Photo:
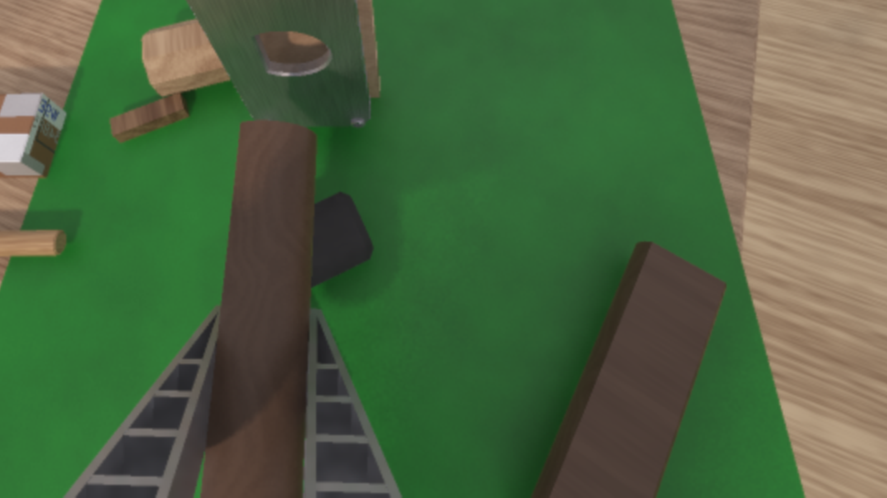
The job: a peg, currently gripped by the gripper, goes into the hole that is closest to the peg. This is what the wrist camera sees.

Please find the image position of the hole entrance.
x=286, y=55
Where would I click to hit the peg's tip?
x=270, y=136
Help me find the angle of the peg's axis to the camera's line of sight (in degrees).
72
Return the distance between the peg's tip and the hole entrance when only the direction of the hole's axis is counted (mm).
28.9
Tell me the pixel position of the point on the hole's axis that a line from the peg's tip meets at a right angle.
x=279, y=138
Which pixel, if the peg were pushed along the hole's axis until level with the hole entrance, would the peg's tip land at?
x=277, y=52
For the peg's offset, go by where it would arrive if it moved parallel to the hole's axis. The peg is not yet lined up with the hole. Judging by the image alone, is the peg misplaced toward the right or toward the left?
Toward the left
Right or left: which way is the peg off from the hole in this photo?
It's off to the left.
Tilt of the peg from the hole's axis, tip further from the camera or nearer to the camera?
Nearer
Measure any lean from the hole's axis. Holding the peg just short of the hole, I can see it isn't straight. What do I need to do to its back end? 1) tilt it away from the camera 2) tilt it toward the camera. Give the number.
2
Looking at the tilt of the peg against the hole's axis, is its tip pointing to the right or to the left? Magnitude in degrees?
0°
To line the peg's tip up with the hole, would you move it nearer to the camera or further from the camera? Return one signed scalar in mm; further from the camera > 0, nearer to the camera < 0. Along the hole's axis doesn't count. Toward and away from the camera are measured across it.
1.6
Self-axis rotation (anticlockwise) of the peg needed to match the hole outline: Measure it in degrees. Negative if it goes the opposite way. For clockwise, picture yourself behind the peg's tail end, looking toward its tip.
9
